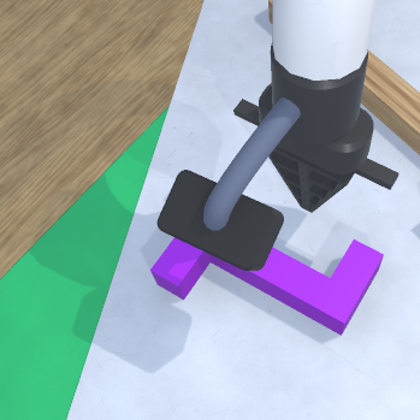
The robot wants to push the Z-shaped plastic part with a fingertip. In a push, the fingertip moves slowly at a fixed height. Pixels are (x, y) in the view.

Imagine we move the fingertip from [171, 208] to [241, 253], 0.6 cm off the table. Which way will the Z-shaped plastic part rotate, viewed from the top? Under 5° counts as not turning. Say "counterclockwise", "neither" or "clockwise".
neither
